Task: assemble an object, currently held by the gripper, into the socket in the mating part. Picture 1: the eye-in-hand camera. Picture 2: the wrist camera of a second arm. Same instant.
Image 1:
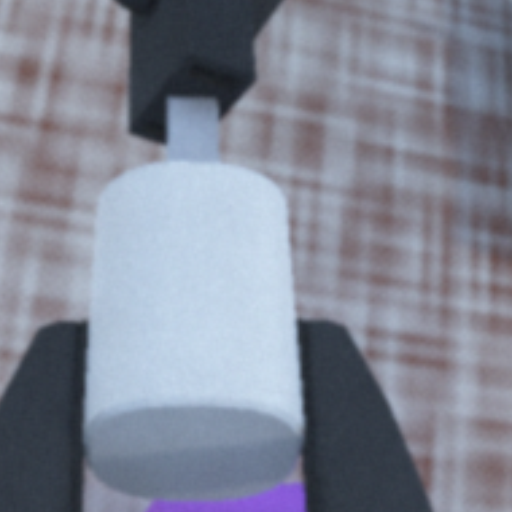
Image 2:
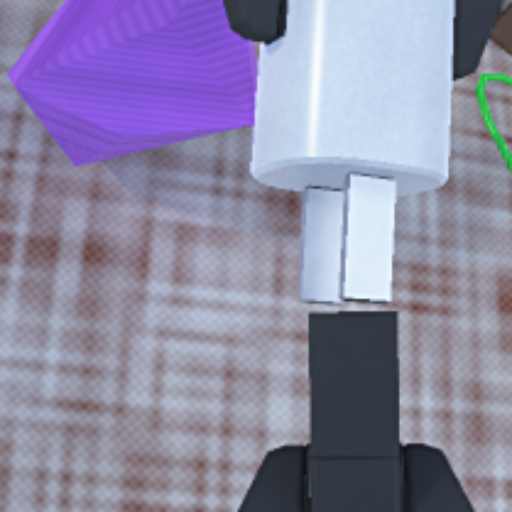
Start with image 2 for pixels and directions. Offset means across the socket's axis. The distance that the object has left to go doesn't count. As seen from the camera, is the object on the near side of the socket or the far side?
far
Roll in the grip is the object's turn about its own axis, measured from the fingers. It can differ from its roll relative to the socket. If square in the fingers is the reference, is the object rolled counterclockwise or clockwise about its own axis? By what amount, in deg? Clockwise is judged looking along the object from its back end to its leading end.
3° clockwise
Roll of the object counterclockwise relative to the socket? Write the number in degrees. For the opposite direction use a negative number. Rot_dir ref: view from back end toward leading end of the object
+27
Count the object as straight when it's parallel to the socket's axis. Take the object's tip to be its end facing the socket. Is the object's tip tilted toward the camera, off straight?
No.
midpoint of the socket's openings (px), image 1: (190, 106)
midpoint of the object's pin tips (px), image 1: (190, 134)
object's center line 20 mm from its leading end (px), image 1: (191, 252)
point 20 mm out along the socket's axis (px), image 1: (194, 230)
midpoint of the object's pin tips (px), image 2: (341, 303)
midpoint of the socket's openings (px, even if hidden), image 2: (353, 318)
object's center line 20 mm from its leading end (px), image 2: (349, 148)
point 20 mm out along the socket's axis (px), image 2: (352, 162)
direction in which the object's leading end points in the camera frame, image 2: [-0.05, 1.00, -0.02]
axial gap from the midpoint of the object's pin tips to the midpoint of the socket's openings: 2.2 mm
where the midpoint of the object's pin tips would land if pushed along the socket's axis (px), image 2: (341, 320)
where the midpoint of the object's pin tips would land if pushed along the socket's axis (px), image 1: (190, 121)
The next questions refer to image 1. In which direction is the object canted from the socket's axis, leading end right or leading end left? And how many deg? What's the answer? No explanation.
1° right
